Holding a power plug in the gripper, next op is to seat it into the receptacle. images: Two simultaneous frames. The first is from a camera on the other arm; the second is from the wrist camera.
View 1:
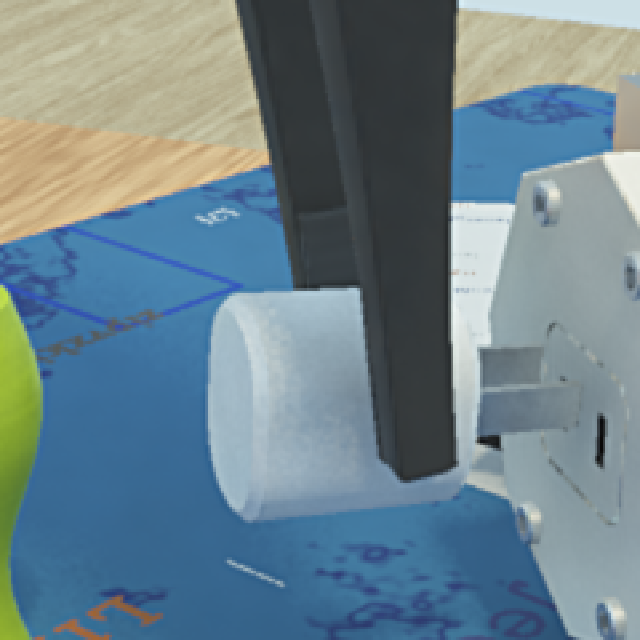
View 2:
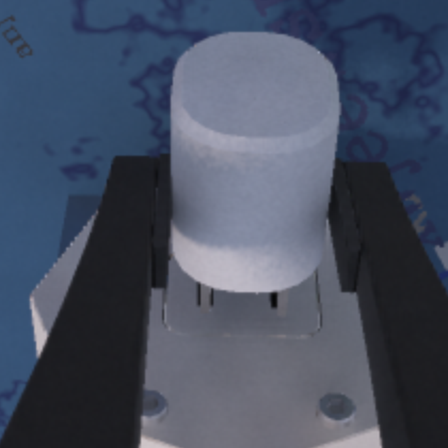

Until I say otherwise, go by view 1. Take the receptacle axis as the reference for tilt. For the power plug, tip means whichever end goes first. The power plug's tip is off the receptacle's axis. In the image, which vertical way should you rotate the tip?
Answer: Up
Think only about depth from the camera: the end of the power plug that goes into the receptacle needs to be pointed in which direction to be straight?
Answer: Toward the camera
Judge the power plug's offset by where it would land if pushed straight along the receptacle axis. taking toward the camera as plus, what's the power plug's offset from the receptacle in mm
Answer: +2.9 mm
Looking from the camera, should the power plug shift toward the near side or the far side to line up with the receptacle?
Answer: Far side
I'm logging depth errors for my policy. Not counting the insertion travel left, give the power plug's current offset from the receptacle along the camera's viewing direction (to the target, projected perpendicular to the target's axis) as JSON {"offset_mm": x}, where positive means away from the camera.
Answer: {"offset_mm": -2.9}
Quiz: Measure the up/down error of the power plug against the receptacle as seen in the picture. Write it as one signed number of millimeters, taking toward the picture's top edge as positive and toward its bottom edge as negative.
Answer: +5.7 mm
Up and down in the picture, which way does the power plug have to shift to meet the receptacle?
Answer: Down
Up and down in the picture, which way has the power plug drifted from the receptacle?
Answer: Up
